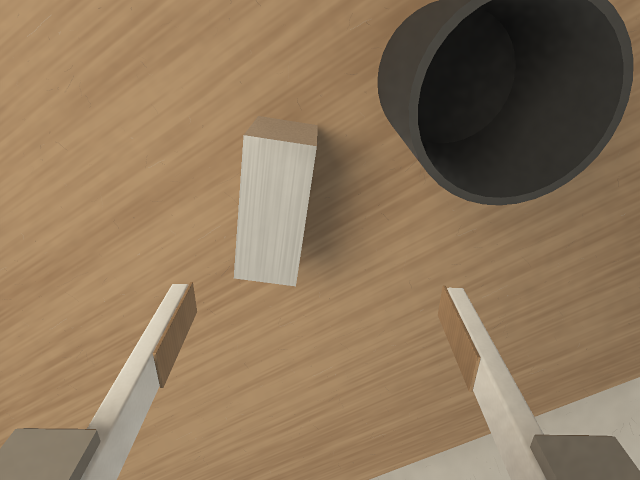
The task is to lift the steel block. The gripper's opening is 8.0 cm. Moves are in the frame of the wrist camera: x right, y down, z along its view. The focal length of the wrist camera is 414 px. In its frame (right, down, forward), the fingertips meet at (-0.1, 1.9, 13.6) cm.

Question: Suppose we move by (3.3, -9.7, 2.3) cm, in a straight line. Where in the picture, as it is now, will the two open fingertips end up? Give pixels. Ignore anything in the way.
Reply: (299, 36) and (507, 39)

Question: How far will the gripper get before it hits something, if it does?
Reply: All the way

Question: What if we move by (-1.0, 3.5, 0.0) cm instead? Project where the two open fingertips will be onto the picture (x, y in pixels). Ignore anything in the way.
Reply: (163, 403) and (408, 406)

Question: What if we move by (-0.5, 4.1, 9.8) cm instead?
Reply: (238, 345) and (380, 347)
